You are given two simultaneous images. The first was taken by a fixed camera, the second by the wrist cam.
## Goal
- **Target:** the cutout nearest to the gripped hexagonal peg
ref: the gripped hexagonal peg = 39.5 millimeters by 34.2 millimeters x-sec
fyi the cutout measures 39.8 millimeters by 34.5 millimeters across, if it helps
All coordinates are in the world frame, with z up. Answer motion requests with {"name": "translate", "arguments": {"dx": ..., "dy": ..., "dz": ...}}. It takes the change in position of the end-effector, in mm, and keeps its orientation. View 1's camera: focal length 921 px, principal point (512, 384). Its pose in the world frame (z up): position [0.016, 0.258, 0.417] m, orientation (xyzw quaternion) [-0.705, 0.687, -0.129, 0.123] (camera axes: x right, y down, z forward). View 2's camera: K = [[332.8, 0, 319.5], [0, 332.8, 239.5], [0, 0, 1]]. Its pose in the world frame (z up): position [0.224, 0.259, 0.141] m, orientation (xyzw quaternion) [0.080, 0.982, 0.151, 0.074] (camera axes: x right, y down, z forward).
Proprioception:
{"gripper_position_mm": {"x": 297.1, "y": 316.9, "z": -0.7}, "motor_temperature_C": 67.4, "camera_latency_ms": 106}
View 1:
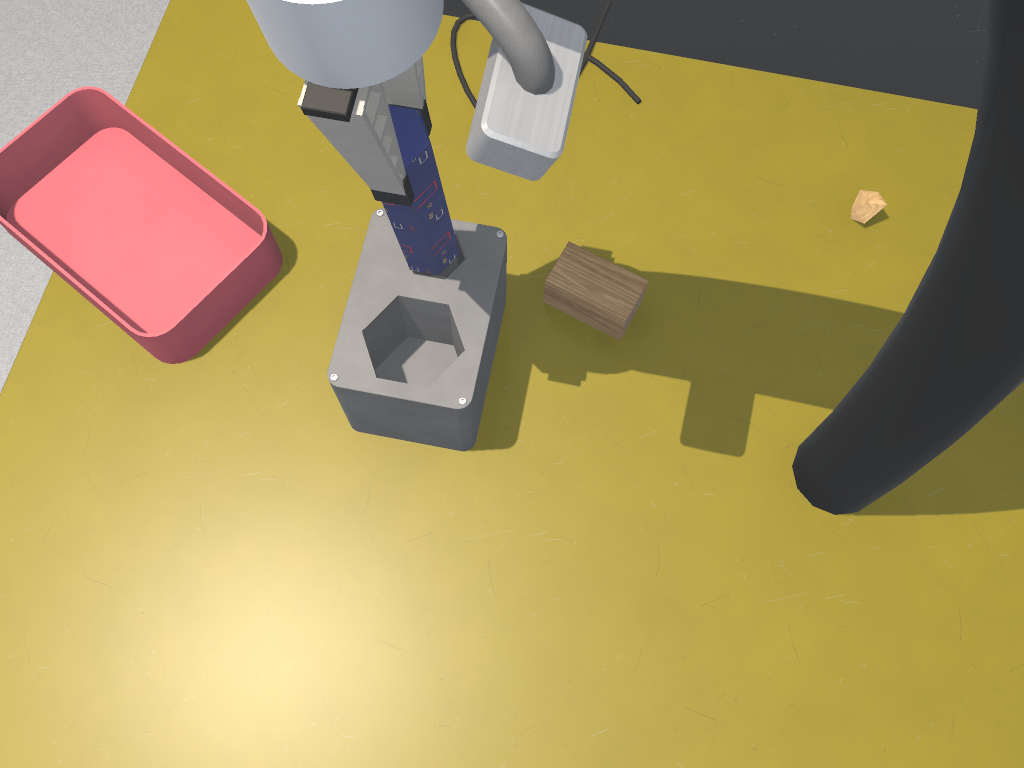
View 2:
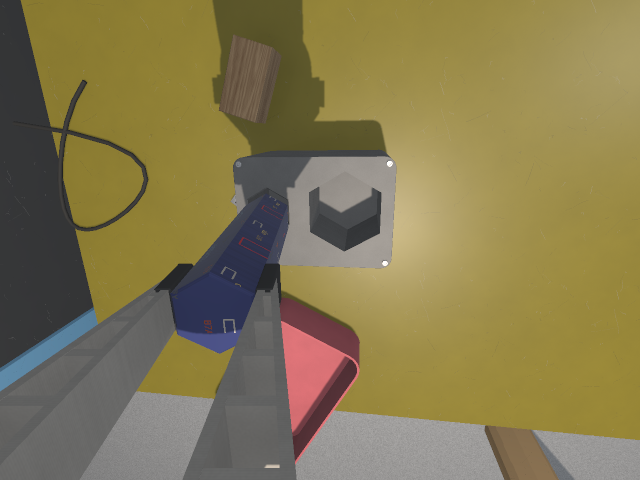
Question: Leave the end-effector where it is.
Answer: {"name": "translate", "arguments": {"dx": 0.0, "dy": 0.0, "dz": 0.0}}
